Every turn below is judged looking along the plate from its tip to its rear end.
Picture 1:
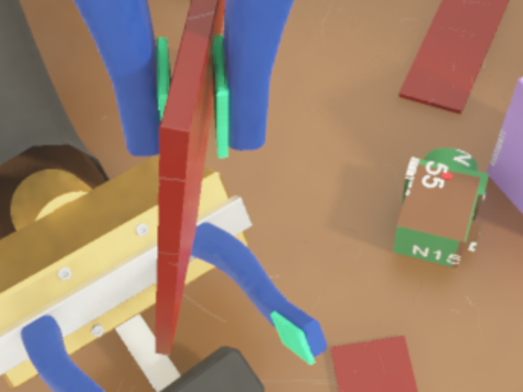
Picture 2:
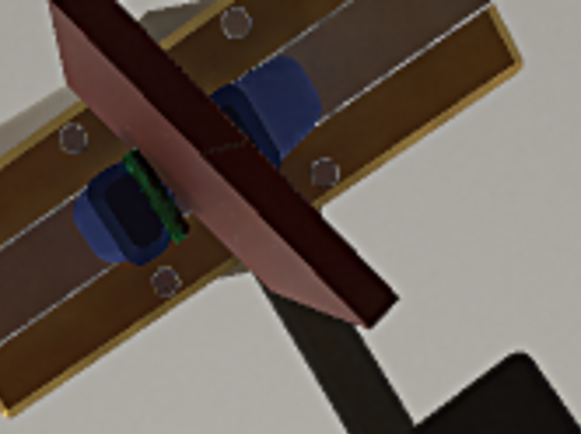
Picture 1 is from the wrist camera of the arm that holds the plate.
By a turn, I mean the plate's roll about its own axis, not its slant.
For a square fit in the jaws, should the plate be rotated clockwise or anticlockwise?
clockwise
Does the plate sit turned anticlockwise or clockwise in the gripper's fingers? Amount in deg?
anticlockwise, 13°
